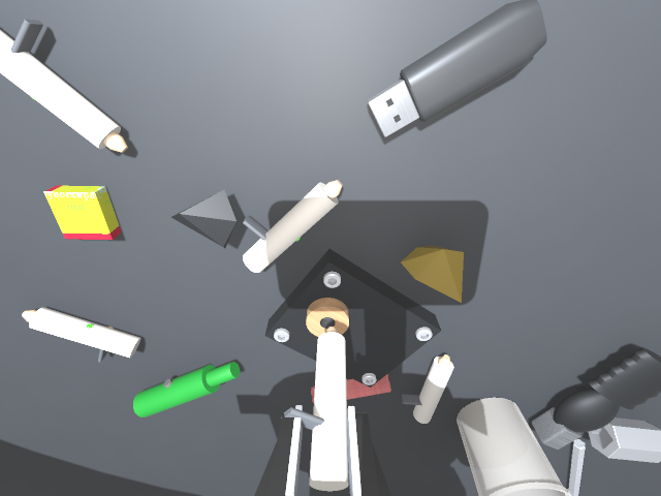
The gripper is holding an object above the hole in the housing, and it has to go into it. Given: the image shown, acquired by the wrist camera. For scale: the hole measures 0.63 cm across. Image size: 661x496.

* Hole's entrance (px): [327, 322]
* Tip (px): [331, 328]
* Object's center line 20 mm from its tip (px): [330, 379]
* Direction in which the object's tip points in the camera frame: [0.02, -0.61, 0.79]
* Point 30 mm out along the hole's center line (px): [326, 387]
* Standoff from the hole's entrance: 1.2 cm
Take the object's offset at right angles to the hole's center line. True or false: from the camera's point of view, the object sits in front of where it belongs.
True
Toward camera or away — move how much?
9 mm away from the camera.
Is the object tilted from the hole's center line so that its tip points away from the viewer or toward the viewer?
Toward
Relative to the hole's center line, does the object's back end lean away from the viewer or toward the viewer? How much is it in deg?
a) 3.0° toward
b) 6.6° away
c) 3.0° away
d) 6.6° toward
b
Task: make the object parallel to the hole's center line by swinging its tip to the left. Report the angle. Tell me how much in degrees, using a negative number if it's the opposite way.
0.7
